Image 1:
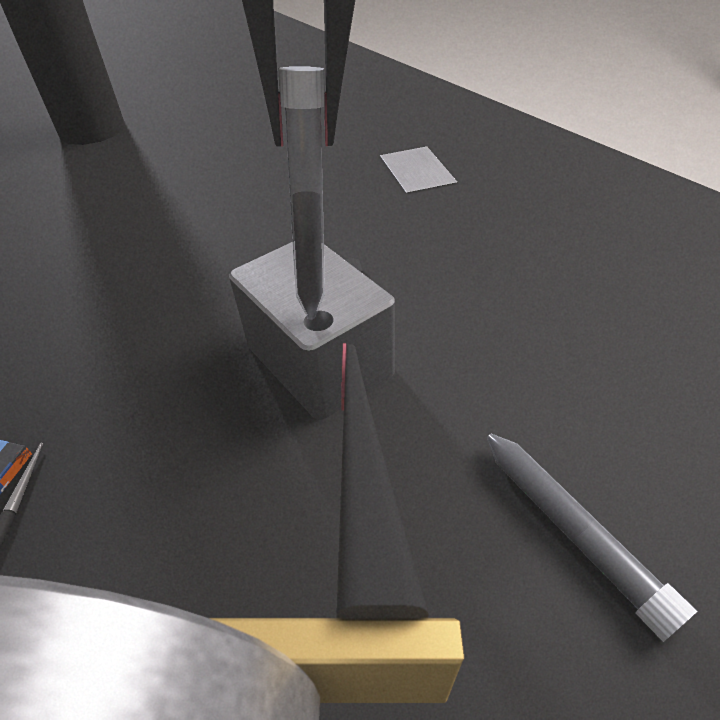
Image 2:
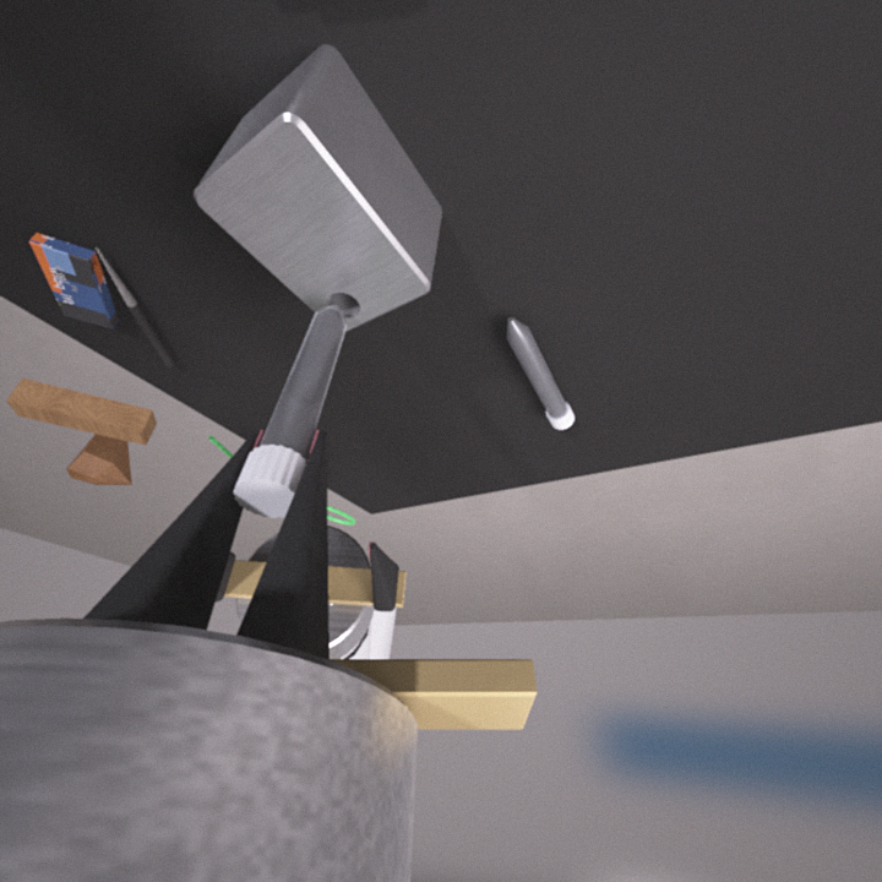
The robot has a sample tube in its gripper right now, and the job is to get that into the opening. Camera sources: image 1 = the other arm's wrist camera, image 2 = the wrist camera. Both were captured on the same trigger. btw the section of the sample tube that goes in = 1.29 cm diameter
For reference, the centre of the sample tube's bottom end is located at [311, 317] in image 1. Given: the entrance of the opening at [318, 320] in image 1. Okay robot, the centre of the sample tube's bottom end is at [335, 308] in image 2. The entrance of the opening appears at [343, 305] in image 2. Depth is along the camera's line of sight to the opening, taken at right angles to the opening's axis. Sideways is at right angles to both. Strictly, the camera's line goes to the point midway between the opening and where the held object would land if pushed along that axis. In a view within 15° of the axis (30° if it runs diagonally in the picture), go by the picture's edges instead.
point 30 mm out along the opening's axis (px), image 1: [311, 266]
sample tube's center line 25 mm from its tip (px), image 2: [323, 341]
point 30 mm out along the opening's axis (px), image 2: [327, 360]
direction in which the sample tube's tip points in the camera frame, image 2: [0.00, -0.70, 0.71]
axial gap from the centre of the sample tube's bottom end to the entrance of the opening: 2.0 mm
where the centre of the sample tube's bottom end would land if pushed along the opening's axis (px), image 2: [336, 304]
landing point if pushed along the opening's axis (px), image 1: [311, 321]
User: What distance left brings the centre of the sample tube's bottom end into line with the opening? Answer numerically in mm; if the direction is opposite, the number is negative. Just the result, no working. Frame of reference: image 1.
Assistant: -3.1
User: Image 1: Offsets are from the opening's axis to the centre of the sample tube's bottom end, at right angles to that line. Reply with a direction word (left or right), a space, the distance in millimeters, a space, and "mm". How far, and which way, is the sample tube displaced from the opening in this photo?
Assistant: left 3.1 mm
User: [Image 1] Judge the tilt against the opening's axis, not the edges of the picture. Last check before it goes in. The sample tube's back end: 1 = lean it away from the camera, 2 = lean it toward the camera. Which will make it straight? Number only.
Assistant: 2
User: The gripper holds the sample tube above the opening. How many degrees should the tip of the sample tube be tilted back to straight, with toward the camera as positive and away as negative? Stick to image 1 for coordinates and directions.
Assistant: -13.4°
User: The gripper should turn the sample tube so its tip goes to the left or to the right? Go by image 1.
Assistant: So the tip goes to the right.
